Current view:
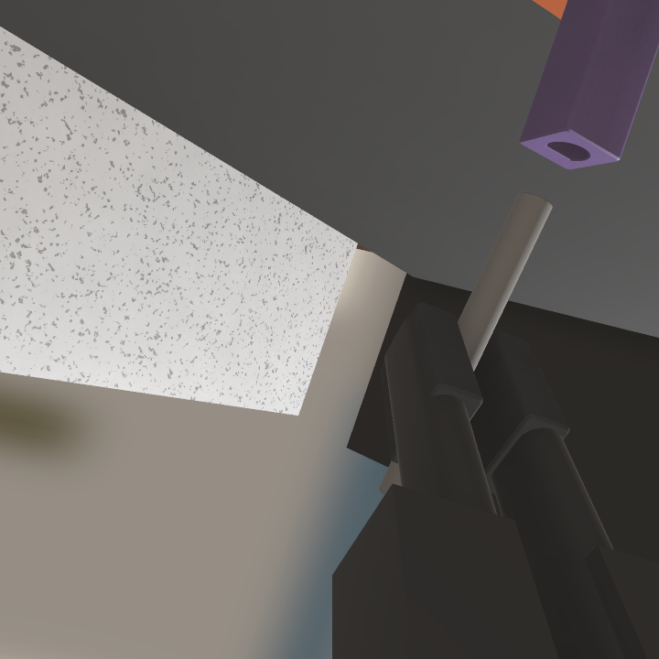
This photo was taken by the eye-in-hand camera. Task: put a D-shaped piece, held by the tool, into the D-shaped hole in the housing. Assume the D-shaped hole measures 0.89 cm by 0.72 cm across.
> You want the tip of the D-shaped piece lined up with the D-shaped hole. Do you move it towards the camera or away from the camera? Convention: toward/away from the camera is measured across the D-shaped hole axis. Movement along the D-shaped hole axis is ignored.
Towards

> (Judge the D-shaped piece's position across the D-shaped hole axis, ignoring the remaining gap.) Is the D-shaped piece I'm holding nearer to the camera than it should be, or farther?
It's farther than it should be.

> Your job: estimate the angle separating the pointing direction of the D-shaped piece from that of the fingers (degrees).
63°

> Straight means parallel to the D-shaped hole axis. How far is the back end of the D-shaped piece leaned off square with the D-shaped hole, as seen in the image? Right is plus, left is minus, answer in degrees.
-6°

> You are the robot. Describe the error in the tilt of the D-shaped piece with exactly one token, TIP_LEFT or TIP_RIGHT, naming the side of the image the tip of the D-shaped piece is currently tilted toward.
TIP_RIGHT

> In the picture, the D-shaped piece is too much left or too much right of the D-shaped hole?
Too much left

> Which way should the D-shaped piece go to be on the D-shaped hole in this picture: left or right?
right

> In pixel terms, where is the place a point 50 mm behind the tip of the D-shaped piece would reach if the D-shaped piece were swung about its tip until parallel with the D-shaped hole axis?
[461, 416]

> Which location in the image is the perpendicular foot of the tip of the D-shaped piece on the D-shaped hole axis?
[551, 198]

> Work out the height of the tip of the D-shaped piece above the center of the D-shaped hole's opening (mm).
10.4 mm

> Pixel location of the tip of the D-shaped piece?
[535, 200]

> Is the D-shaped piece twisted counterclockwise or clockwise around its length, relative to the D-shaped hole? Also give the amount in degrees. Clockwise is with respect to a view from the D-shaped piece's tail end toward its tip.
Clockwise, 2°

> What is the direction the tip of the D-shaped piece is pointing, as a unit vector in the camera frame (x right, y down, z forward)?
[0.42, -0.91, -0.04]

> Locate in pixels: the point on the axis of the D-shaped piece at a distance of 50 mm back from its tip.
[437, 406]

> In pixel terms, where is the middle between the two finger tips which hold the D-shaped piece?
[452, 356]

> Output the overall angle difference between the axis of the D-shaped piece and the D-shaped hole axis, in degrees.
6°
